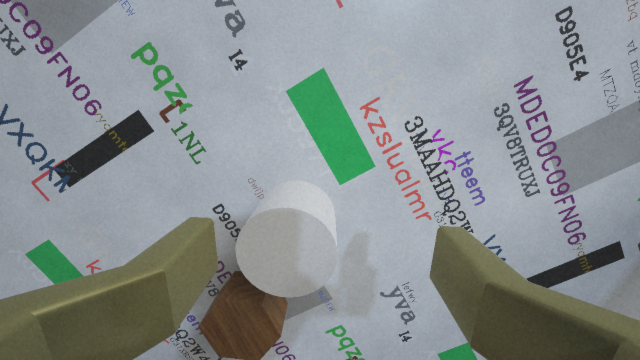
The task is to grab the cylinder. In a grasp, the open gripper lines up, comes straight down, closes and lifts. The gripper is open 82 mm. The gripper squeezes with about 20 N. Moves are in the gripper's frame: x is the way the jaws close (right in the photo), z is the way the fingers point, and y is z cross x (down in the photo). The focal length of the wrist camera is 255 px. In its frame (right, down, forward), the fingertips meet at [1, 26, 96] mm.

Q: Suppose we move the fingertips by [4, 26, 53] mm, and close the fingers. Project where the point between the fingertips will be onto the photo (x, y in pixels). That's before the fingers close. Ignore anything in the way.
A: [331, 239]

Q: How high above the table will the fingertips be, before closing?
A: 21 mm

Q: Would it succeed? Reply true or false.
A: false

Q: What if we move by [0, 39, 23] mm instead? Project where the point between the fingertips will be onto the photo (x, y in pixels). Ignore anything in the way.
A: [322, 292]

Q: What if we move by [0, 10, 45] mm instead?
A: [324, 220]

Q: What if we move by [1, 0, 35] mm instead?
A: [326, 212]

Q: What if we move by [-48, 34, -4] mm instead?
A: [201, 325]
